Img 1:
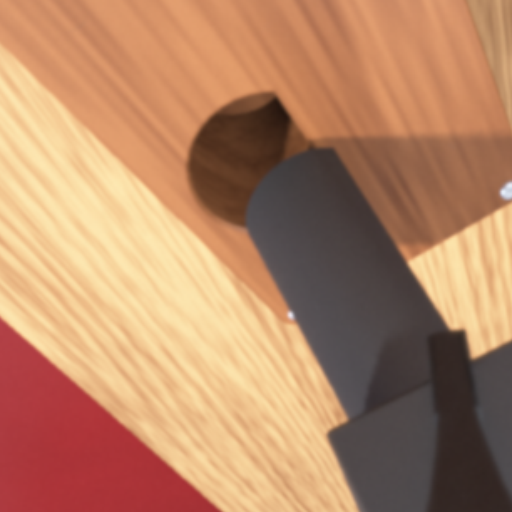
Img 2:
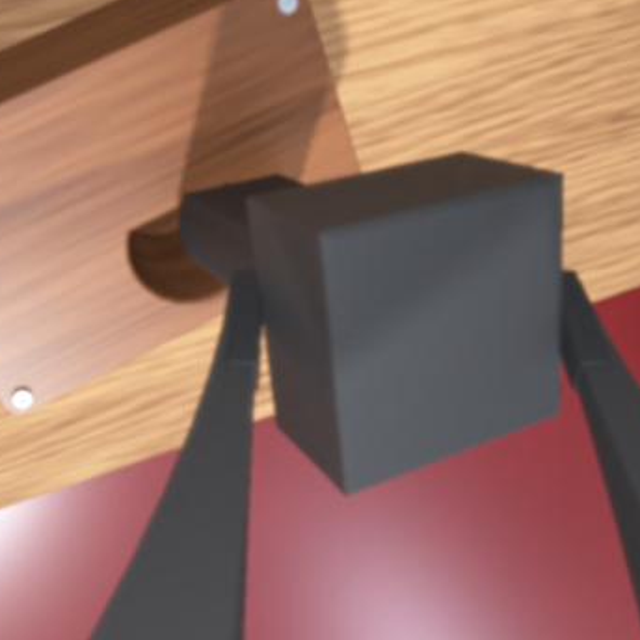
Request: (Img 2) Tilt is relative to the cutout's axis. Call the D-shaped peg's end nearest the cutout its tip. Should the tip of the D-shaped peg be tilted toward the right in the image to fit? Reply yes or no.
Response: yes
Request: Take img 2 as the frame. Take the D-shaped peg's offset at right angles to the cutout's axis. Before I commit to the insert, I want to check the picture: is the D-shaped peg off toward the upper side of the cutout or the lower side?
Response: It's off toward the upper side in the picture.
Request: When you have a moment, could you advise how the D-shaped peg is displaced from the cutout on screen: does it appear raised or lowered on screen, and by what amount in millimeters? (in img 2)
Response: Raised, 6.4 mm
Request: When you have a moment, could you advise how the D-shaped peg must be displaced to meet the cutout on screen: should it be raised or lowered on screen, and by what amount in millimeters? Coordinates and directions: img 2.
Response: Lowered, 6.4 mm
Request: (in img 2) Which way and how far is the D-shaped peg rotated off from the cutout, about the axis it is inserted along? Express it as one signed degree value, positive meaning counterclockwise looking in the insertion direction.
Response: -17°
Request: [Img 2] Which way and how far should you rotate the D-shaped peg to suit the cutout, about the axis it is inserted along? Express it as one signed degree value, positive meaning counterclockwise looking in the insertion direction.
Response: +17°
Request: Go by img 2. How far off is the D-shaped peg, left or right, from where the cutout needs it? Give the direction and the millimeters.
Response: 10.4 mm right
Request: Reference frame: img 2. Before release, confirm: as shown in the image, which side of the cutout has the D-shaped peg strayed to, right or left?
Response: Right
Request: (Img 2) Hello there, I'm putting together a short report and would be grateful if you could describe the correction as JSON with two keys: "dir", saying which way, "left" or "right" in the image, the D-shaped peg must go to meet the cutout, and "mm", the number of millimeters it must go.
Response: {"dir": "left", "mm": 10.4}
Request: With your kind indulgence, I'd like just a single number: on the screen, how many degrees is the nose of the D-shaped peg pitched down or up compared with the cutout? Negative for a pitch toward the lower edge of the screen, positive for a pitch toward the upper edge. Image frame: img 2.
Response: -10°
